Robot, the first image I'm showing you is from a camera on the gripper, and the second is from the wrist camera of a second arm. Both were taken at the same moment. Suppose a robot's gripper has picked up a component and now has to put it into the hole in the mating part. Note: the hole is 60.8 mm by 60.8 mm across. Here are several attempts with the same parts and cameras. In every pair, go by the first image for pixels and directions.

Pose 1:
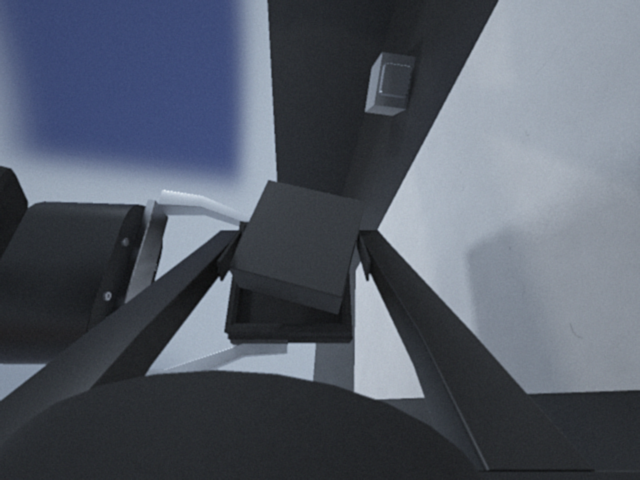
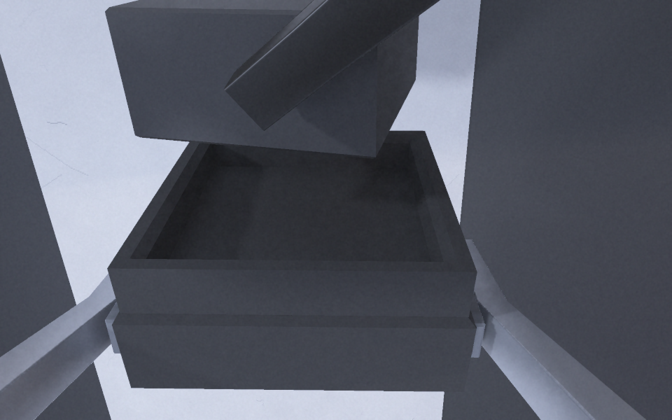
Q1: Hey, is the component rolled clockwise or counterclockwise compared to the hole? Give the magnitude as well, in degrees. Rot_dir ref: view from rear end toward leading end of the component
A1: clockwise, 15°
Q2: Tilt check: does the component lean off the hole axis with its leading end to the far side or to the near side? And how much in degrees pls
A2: near side, 2°
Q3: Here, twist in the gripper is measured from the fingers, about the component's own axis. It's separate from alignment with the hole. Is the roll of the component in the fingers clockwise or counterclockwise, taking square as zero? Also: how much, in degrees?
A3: clockwise, 15°
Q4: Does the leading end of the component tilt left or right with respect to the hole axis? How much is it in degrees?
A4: left, 1°
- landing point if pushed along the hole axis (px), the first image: (304, 267)

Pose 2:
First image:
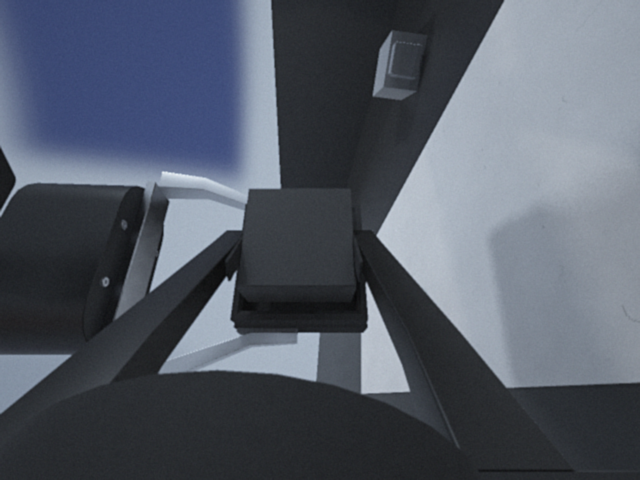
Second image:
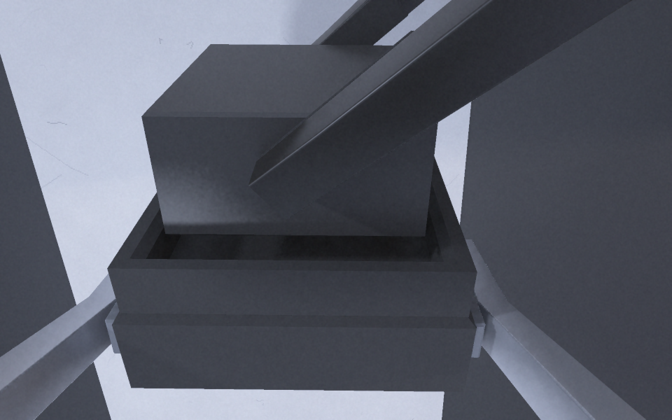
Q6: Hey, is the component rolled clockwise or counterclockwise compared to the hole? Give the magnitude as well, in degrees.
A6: 0°
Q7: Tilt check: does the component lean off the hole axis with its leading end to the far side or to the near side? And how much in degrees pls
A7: 0°
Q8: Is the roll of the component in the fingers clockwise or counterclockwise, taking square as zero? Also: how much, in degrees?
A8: 0°
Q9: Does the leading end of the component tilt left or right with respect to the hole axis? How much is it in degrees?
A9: 0°
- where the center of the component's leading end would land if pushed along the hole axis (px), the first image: (301, 256)

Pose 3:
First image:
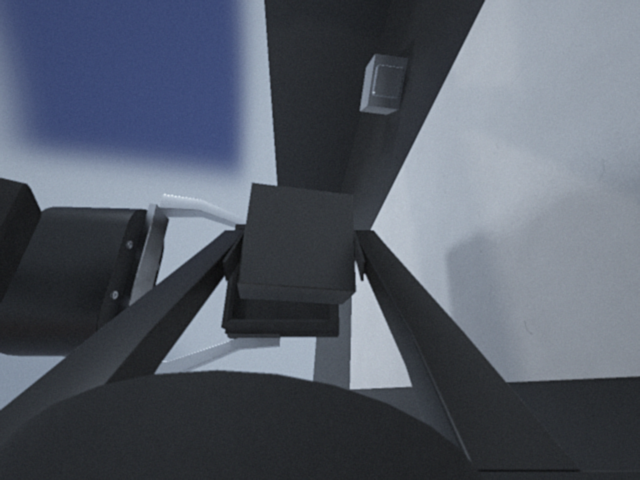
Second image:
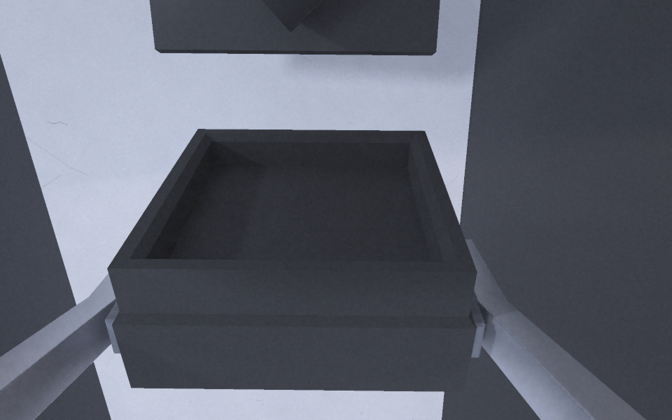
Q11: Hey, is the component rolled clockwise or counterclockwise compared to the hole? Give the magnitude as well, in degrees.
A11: clockwise, 1°
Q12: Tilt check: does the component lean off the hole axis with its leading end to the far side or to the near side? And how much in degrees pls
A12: far side, 3°
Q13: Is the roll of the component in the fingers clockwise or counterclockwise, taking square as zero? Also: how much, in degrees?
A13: clockwise, 1°
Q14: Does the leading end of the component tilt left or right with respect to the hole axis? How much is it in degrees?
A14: left, 10°
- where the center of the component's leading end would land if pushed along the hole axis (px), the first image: (298, 272)

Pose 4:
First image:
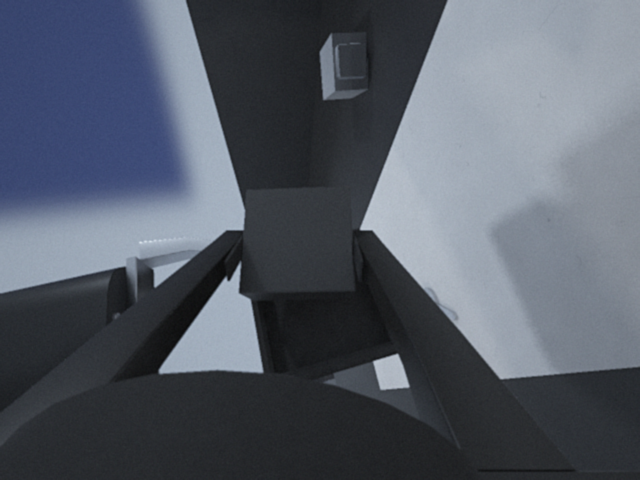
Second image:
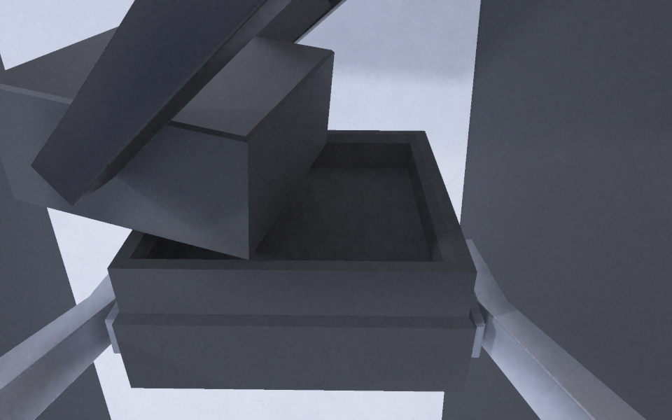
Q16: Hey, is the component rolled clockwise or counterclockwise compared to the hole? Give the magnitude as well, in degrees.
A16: clockwise, 15°
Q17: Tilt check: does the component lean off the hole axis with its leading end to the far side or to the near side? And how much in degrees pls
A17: far side, 6°
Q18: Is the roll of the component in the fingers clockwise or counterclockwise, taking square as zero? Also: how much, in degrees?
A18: counterclockwise, 1°
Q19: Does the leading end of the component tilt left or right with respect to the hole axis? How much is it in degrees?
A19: right, 3°
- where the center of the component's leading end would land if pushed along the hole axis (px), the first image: (303, 255)

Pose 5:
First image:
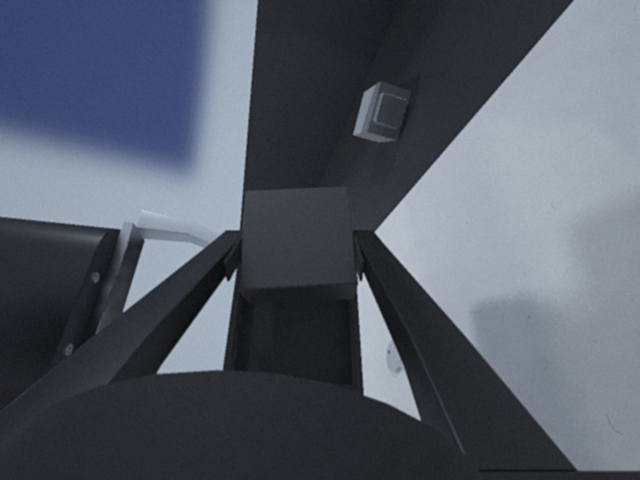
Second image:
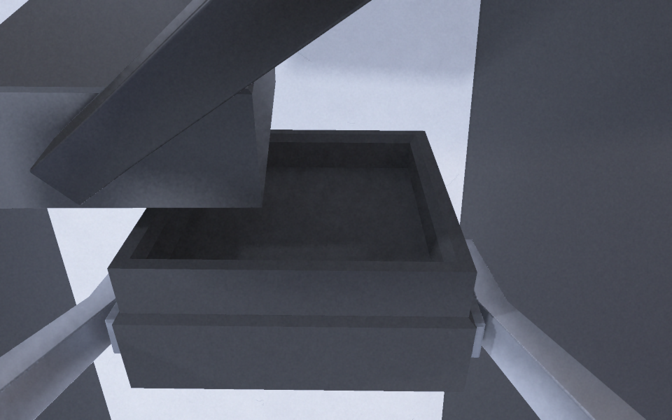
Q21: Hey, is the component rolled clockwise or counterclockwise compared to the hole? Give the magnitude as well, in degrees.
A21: counterclockwise, 3°
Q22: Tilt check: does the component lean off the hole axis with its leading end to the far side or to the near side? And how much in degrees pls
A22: far side, 5°
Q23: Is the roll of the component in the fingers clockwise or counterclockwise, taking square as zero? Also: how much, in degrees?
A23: counterclockwise, 3°
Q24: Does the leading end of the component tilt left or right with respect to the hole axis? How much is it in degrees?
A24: right, 10°
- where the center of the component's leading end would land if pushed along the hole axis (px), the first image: (298, 263)
